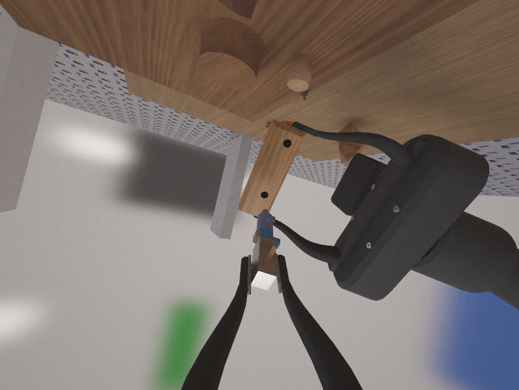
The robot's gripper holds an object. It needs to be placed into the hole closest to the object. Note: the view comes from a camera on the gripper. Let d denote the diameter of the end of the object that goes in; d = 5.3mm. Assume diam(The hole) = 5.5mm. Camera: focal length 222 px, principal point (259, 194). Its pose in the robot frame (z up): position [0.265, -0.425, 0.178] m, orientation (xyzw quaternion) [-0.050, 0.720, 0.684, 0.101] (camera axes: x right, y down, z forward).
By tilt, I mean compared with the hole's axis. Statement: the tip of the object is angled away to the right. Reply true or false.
true

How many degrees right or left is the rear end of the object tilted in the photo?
2° left.

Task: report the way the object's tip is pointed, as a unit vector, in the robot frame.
[0.13, 0.85, -0.51]

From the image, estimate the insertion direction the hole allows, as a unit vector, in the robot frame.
[0.16, 0.87, -0.46]

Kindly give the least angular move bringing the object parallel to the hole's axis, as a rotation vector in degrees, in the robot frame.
[3, -1, -1]

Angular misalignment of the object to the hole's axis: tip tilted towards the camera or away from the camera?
Towards

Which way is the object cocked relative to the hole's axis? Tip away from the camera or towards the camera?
Towards

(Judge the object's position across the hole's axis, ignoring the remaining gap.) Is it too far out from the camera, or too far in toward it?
Too far out from the camera, 2.4 mm.

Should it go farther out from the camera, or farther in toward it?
Farther in toward the camera, 2.4 mm.

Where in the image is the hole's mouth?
(264, 195)

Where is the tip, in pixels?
(265, 211)

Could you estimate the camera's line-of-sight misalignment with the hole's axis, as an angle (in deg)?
25°

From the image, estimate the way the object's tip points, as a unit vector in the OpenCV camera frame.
[0.04, -0.47, 0.88]

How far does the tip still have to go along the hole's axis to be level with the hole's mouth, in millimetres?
21.7 mm

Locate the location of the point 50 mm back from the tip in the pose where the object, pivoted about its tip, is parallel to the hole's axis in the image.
(267, 261)

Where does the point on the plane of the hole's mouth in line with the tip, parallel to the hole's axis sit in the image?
(264, 197)

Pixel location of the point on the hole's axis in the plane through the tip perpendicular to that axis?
(265, 208)
